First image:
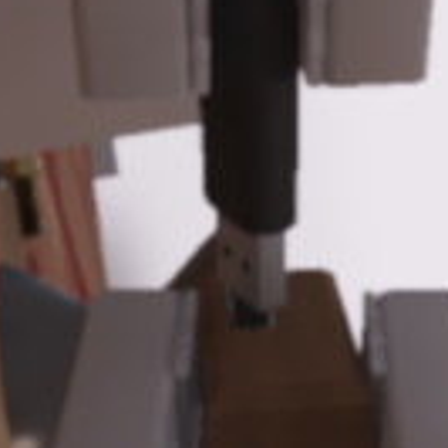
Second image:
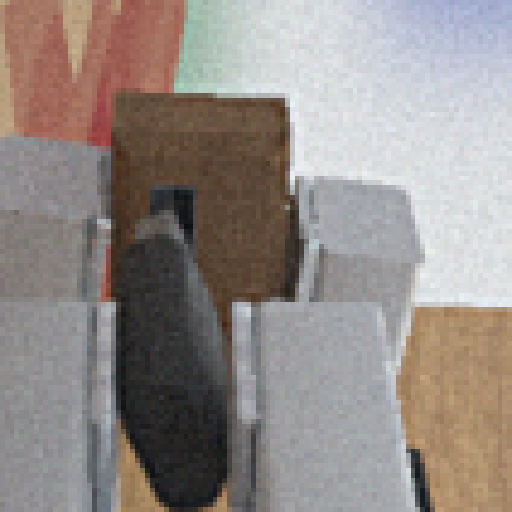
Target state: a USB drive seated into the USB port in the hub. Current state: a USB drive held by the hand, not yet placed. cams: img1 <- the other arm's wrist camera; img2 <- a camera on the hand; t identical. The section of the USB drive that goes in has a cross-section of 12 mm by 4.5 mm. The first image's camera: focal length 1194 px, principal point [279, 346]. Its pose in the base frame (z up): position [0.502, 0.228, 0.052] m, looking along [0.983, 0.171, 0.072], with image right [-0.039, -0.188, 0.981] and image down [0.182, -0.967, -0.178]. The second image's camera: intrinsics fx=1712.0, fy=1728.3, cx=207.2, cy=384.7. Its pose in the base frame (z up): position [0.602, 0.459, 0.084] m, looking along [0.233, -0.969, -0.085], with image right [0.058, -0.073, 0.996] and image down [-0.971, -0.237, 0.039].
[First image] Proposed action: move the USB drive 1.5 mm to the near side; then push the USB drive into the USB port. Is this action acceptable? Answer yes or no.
No. That move goes the wrong way. Roll the USB drive 24° clockwise, as seen from its rear end. Shift the USB drive 1.5 mm to the far side. Then push it straight in.
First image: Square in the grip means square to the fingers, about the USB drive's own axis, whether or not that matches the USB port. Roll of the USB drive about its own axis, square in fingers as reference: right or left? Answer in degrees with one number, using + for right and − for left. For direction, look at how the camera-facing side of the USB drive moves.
22
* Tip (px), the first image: [251, 291]
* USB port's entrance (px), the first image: [249, 305]
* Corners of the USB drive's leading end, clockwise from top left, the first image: [217, 278], [244, 270], [286, 305], [258, 313]
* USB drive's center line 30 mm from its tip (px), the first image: [247, 80]
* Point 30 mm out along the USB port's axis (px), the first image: [245, 100]
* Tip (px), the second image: [172, 258]
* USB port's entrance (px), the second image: [171, 236]
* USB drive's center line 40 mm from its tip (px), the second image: [172, 421]
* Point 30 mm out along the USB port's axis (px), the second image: [170, 352]
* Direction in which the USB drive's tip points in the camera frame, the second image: [-0.02, -0.47, 0.88]
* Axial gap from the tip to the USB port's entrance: 3.0 mm
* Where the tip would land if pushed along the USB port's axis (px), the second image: [172, 247]
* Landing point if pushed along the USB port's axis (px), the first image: [251, 310]
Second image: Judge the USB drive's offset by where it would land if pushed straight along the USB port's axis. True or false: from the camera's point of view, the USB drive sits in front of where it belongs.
False
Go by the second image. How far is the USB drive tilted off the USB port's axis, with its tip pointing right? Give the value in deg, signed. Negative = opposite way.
0
